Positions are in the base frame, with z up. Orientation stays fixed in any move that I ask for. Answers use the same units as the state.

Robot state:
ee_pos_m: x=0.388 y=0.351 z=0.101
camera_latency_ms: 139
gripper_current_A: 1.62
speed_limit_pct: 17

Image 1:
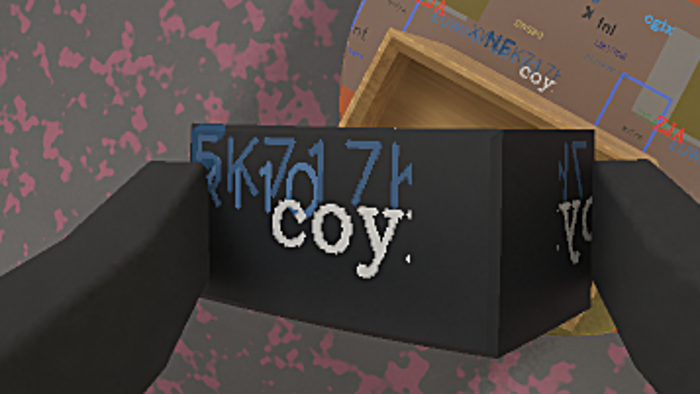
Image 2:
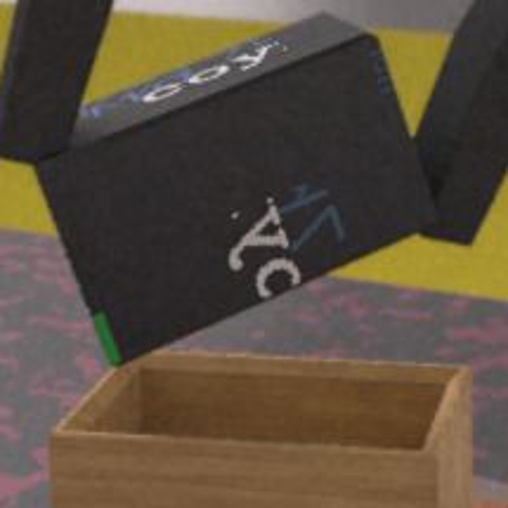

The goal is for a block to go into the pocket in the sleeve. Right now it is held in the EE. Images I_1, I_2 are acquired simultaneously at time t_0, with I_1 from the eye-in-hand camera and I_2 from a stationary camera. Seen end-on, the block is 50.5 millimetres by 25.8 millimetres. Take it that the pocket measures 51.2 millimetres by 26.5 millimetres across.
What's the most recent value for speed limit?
17%
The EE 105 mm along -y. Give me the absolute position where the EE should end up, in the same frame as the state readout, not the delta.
x=0.388 y=0.246 z=0.101
